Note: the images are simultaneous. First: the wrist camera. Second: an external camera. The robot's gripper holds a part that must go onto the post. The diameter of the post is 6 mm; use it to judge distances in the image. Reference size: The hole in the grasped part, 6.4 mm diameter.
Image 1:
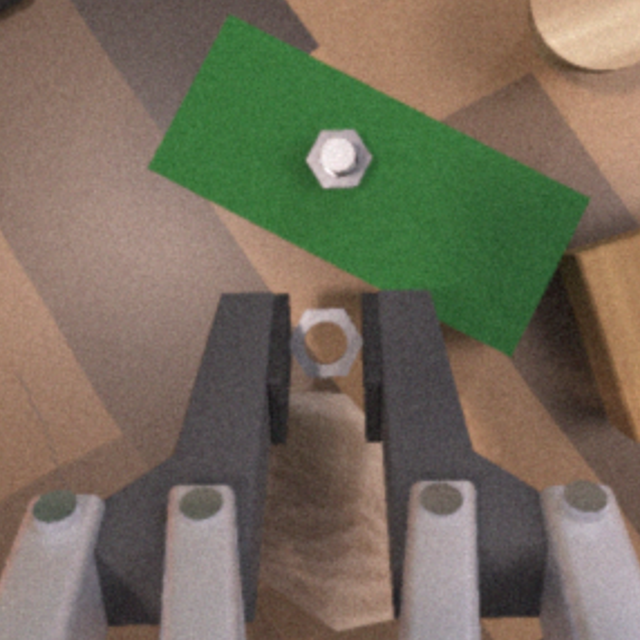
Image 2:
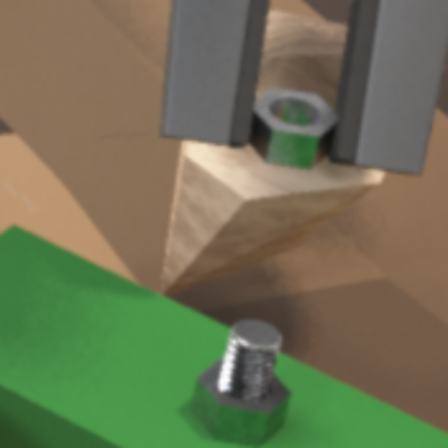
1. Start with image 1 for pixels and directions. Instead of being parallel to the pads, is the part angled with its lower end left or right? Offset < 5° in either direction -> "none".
none
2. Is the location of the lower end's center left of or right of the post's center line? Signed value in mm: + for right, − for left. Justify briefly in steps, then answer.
Lower end at x=326, y=341, post at x=337, y=154
Gap along the axis ≈ 8.5 mm
Pushed straight on, it lands at x=328, y=335
Its miss has a component of 8.6 px left
Scale that way ≈ 6.21 px/mm
Offset = 8.6 / 6.21 = 1.4 mm
Answer: -1.4
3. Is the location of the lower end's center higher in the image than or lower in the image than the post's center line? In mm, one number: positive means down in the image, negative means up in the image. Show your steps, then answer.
Lower end at x=326, y=341, post at x=337, y=154
Gap along the axis ≈ 8.5 mm
Pushed straight on, it lands at x=328, y=335
Its miss has a component of 181.6 px down in the image
Scale that way ≈ 6.23 px/mm
Offset = 181.6 / 6.23 = 29.1 mm
Answer: 29.1
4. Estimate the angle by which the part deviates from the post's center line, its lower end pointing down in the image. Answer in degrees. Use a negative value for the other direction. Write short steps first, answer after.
Lower end at x=326, y=341
10 mm back along its center line: x=324, y=344
If it were straight, that would be at x=323, y=348
The difference has a component of 3.2 px up in the image
At about 7.21 px/mm, that's 3.2 / 7.21 = 0.4 mm
Its top leans asin(0.4 / 10) = 2° that way, so its lower end points down in the image
Answer: 2
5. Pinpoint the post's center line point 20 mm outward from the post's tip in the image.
x=333, y=139
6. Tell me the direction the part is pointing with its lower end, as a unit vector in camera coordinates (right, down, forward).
[0.00, 0.11, 0.99]
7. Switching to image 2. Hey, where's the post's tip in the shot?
x=257, y=333
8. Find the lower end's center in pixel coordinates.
x=287, y=146
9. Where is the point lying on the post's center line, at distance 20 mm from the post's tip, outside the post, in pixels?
x=292, y=185
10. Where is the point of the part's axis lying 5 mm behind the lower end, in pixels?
x=295, y=112
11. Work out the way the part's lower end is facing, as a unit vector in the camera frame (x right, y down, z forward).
[-0.10, 0.84, 0.53]
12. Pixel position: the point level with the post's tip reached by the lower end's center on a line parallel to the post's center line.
x=273, y=205
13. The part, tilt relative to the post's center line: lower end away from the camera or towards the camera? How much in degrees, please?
Away, 3°
